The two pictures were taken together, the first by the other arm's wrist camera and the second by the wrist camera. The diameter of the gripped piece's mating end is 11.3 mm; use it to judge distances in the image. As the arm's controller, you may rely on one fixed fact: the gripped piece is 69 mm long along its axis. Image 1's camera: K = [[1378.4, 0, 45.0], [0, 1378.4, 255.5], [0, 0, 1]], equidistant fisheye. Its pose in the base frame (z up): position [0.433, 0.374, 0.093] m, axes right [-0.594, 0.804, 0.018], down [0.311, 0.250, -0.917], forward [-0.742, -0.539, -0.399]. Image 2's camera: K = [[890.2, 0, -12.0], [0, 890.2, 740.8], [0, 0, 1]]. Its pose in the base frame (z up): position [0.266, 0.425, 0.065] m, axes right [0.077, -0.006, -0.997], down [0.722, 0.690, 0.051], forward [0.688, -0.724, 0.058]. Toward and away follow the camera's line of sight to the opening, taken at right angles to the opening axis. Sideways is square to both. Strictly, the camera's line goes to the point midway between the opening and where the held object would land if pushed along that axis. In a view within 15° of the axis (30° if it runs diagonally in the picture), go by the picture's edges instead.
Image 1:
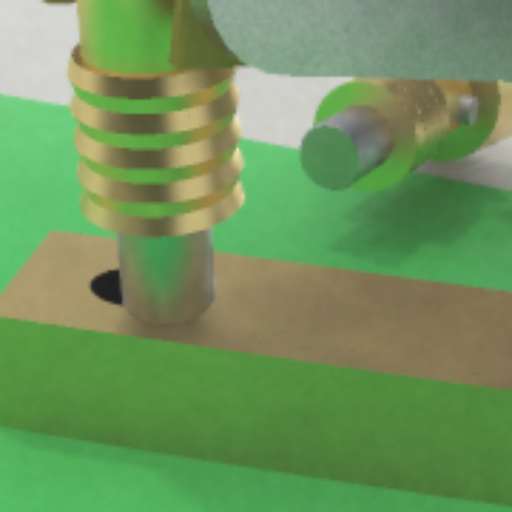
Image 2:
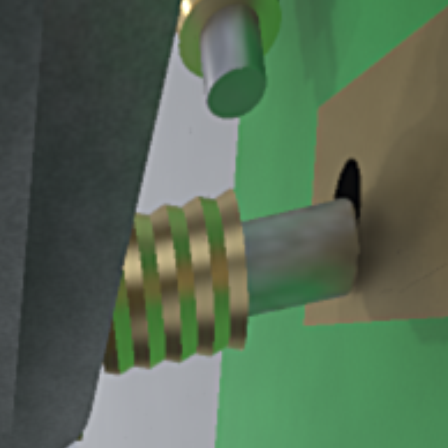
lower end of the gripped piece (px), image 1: (168, 300)
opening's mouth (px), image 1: (136, 287)
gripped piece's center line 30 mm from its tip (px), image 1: (152, 70)
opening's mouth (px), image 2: (345, 211)
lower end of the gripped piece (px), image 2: (347, 247)
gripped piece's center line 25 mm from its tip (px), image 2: (151, 290)
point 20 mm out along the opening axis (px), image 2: (192, 223)
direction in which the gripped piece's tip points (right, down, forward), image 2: [0.97, -0.13, -0.18]
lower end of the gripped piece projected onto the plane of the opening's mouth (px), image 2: (355, 246)
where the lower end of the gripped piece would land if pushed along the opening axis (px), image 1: (168, 307)

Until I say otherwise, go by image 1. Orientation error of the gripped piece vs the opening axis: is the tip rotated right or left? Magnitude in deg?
right, 6°

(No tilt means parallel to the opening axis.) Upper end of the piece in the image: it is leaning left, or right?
left

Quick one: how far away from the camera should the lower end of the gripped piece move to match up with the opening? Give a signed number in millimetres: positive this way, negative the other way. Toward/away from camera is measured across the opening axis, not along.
+5.5

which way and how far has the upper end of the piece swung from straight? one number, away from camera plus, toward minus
-6°

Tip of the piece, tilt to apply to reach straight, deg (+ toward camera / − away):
6°

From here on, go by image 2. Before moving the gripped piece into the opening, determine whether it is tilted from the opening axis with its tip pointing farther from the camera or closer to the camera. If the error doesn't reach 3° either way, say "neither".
closer

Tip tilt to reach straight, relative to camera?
4° away from the camera.
